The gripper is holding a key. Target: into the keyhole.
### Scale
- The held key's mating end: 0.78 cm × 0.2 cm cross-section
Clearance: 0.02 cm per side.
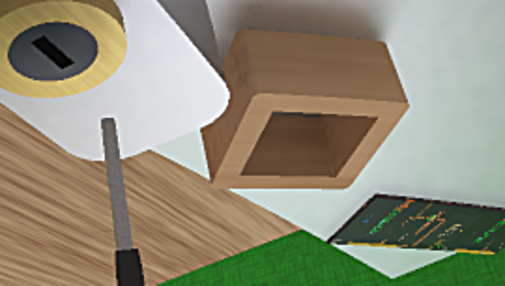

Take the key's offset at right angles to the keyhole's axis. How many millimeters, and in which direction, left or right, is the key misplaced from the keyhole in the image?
7.1 mm, right

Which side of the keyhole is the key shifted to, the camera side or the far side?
The far side, 10.1 mm.

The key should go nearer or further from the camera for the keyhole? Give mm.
Nearer, 10.1 mm.

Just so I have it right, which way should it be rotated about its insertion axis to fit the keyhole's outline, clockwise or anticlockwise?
Anticlockwise
